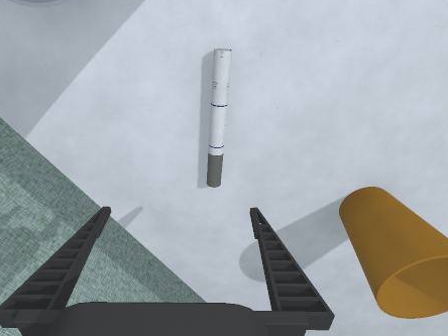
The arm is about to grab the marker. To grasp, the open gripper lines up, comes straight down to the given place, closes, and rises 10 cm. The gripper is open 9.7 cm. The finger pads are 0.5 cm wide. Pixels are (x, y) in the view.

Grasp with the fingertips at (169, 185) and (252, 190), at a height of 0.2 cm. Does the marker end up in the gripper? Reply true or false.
false
